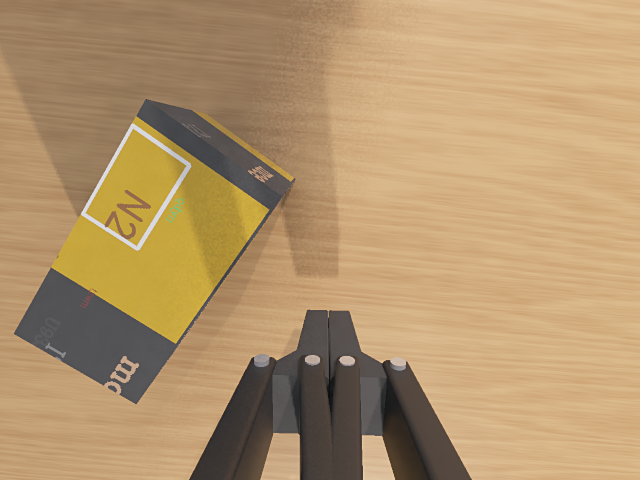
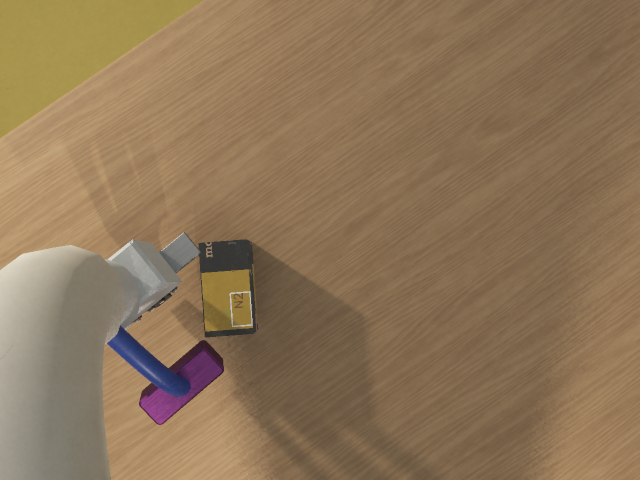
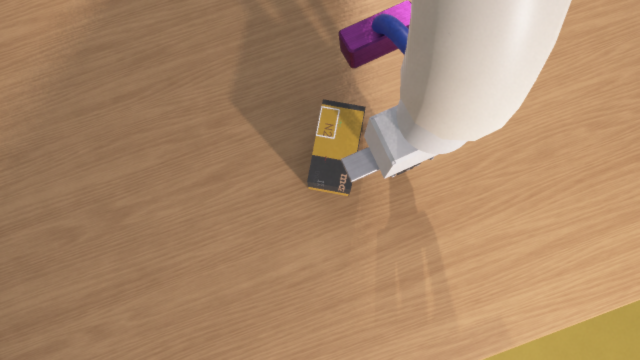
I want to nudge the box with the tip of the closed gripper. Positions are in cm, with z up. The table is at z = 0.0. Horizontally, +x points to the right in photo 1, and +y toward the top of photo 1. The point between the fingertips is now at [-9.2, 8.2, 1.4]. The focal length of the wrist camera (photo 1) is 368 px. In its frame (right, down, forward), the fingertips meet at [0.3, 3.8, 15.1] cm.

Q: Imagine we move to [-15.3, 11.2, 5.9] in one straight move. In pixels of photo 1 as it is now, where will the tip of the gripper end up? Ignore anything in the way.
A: [107, 314]

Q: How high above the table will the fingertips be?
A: 5.9 cm

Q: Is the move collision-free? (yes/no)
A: no

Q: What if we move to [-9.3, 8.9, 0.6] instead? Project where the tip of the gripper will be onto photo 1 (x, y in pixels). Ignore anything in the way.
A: [324, 308]
